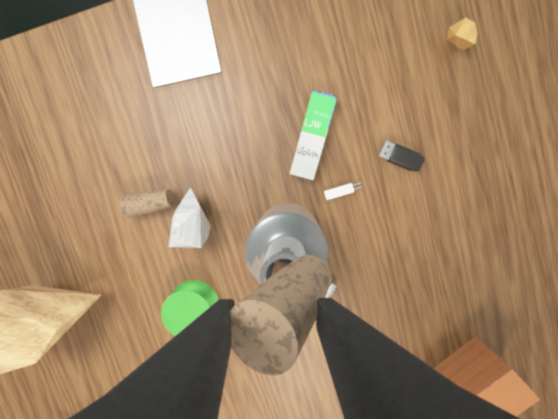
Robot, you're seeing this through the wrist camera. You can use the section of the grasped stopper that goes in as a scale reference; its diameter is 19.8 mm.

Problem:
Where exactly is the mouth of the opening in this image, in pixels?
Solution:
[284, 276]
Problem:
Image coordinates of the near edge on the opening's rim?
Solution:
[283, 258]
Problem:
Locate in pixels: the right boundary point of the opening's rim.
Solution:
[302, 276]
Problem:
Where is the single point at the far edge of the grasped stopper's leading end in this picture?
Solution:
[311, 295]
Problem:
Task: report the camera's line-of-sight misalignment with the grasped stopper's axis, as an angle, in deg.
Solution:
29.7
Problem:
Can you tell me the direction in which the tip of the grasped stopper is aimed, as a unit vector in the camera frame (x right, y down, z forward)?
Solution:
[0.41, -0.18, 0.89]
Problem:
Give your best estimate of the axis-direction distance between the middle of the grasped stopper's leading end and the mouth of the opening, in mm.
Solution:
41
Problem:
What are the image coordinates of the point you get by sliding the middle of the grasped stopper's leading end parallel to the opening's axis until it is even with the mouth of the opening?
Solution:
[305, 248]
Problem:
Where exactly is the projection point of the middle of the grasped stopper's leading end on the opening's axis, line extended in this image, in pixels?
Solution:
[280, 313]
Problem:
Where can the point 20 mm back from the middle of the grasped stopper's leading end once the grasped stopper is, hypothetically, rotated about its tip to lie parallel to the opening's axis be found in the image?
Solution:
[314, 297]
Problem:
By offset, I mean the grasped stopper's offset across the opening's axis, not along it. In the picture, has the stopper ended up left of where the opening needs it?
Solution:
No
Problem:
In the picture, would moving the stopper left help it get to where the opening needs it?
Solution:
Yes
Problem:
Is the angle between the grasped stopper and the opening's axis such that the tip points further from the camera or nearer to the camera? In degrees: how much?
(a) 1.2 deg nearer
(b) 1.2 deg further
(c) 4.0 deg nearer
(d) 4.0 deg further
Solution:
c
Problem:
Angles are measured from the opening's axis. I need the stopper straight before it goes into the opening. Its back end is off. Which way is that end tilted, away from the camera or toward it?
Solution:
Away from the camera.
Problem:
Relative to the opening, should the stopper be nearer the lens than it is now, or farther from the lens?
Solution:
Farther
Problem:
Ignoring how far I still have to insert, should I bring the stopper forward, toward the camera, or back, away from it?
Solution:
I should bring it back.
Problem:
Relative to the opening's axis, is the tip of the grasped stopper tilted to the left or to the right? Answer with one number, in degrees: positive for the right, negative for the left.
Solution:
21.5
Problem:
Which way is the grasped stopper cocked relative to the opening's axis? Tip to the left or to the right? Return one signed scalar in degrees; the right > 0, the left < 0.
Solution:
21.5
